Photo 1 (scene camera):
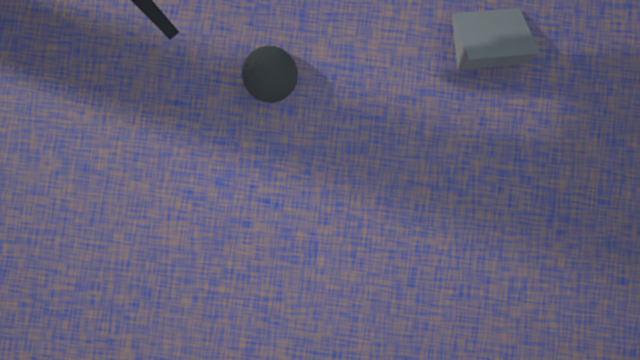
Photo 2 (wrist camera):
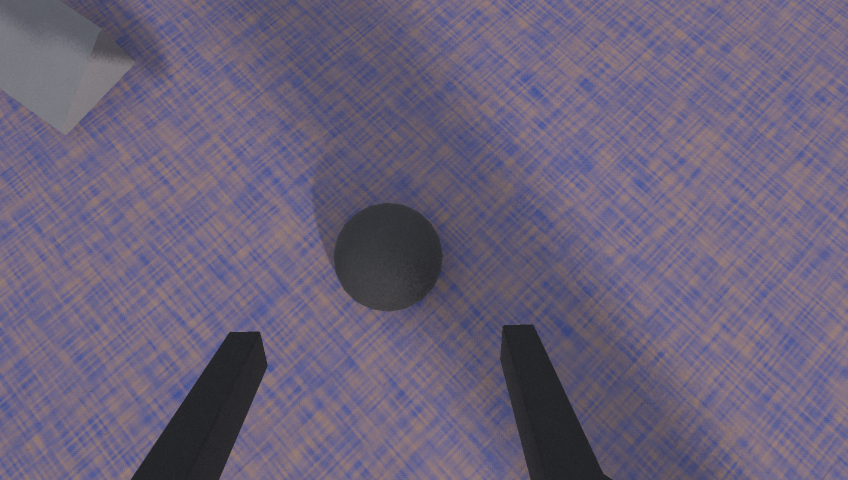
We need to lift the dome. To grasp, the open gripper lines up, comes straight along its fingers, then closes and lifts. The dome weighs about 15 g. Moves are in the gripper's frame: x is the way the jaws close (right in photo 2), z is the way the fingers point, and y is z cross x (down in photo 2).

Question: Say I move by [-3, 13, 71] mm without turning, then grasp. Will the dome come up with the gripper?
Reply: Yes.

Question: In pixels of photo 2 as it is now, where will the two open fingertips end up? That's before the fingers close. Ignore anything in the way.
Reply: [315, 259] and [462, 255]

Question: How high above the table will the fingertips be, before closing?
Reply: 8 mm
